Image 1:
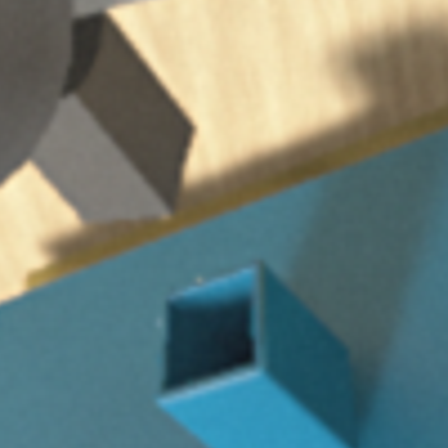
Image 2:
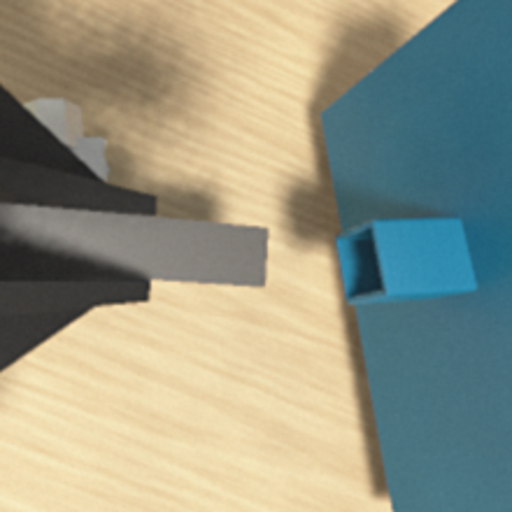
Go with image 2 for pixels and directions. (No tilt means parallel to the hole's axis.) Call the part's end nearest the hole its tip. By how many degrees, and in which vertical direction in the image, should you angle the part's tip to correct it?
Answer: 7° up

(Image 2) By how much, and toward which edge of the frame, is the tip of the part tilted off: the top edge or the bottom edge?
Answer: 7° toward the bottom edge

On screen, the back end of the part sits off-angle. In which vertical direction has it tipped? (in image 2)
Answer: Up

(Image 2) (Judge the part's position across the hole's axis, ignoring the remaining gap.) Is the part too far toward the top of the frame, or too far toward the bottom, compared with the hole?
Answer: Too far toward the top

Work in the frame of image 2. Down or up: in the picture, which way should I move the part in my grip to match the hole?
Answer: down

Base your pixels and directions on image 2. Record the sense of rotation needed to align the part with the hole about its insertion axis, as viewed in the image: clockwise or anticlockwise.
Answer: anticlockwise

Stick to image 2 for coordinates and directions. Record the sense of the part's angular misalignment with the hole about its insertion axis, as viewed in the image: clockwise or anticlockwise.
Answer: clockwise

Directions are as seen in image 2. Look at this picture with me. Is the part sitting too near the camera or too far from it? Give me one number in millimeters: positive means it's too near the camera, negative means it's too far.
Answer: -8 mm
